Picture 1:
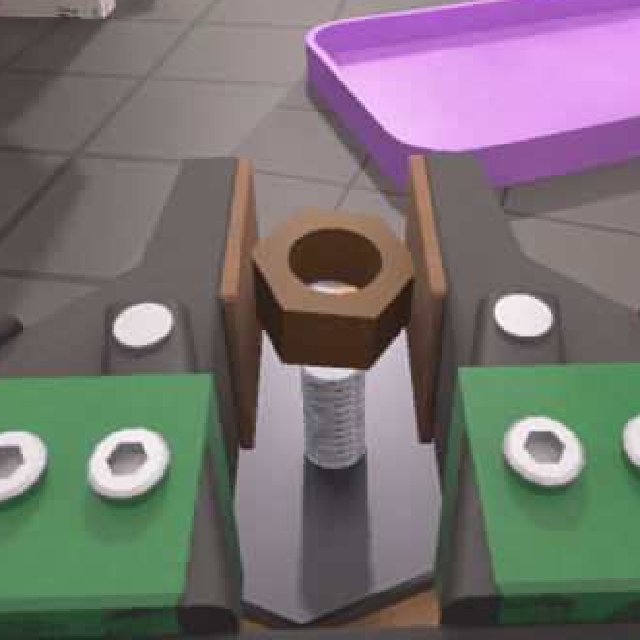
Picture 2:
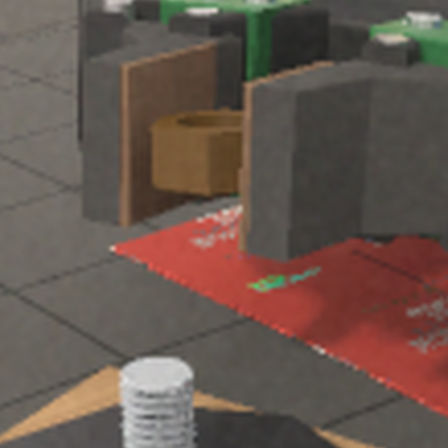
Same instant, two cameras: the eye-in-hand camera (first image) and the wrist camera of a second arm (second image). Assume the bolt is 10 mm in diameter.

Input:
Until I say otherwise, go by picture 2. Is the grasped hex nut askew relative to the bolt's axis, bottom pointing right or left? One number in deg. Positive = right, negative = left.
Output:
0
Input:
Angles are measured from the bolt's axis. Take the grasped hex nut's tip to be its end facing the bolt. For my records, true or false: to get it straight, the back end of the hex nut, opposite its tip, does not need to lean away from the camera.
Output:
True
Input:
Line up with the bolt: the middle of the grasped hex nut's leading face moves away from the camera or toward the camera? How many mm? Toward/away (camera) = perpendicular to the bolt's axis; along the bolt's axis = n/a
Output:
Toward, 13.6 mm
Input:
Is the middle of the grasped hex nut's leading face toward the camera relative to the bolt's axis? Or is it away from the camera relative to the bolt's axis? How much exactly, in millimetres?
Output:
Away, 13.6 mm
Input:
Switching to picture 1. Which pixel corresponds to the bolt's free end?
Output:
(332, 356)
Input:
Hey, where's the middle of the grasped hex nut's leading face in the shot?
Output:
(330, 313)
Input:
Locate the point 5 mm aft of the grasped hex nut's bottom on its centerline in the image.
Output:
(333, 282)
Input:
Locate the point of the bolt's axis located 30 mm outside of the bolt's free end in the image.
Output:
(327, 180)
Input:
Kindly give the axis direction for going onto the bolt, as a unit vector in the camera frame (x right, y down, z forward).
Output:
[0.01, 0.86, 0.51]
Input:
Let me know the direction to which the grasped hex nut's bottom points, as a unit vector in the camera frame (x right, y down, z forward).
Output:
[-0.07, 0.79, 0.60]
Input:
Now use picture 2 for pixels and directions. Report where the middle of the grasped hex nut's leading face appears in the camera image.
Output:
(217, 181)
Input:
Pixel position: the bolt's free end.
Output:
(156, 371)
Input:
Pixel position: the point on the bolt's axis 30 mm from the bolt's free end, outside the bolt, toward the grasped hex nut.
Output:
(147, 163)
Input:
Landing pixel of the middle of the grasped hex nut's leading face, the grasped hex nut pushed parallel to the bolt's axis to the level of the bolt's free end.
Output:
(220, 326)
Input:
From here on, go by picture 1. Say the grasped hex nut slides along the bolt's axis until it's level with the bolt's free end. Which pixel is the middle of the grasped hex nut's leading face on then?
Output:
(334, 446)
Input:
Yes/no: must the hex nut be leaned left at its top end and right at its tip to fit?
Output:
yes
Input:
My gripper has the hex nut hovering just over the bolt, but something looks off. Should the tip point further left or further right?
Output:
Further right.
